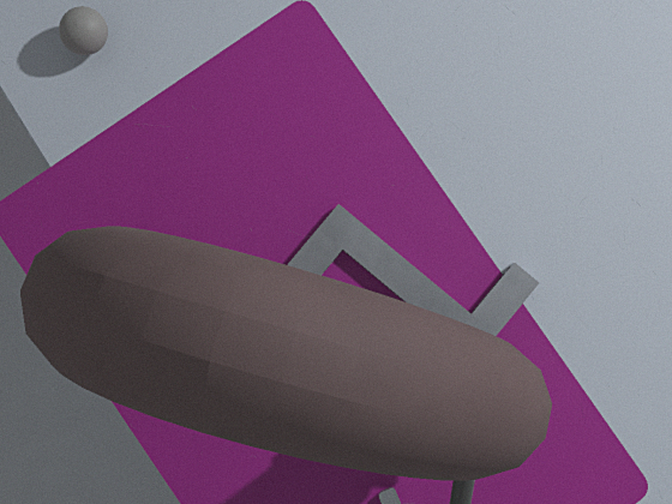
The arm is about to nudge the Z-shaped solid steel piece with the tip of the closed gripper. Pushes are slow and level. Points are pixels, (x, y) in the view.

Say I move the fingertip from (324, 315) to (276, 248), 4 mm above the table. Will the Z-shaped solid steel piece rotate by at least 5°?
Yes
